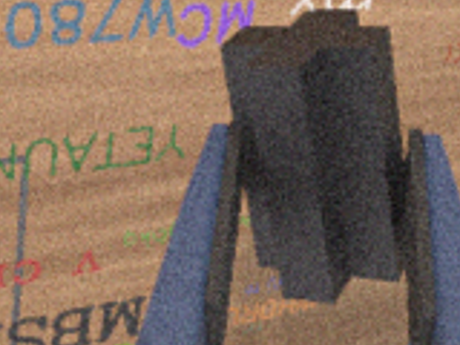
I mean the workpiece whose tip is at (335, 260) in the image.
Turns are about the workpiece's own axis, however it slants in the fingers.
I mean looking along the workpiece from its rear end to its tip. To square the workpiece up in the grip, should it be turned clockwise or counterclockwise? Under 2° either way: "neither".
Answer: counterclockwise
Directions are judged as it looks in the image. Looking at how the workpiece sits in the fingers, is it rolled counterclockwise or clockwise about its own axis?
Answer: clockwise
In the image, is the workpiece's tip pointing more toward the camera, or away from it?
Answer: away
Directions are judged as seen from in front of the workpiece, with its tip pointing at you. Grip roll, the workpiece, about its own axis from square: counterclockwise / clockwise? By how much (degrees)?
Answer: counterclockwise, 21°
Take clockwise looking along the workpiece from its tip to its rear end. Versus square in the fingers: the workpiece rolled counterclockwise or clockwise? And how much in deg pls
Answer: counterclockwise, 21°
